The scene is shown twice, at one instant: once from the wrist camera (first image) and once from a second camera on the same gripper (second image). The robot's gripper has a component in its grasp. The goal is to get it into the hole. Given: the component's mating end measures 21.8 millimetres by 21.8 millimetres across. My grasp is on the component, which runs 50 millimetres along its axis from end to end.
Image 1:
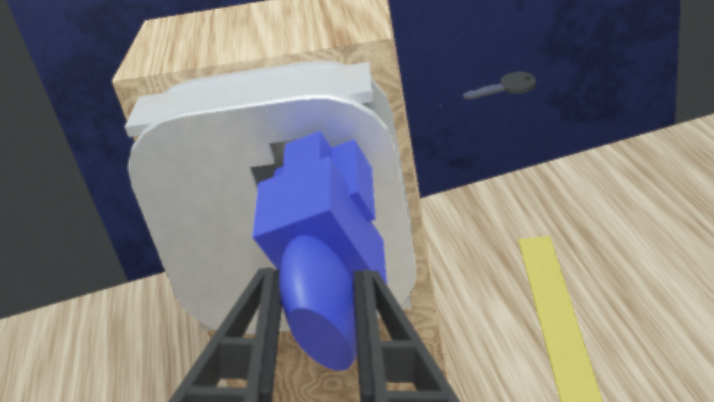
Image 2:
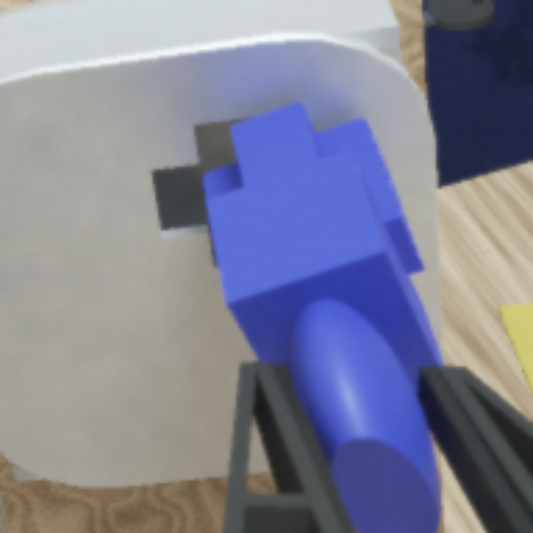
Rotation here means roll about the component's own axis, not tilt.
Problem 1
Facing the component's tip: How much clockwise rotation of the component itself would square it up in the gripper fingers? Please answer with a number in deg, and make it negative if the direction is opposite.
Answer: -28

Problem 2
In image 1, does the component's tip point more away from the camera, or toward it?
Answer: away

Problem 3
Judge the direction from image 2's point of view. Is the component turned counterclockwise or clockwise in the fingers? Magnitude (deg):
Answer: counterclockwise, 28°

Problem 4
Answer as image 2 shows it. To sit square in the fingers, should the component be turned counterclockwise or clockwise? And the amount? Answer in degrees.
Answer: clockwise, 28°

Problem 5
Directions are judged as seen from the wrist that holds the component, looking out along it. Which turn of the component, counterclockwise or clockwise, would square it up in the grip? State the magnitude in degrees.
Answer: clockwise, 28°
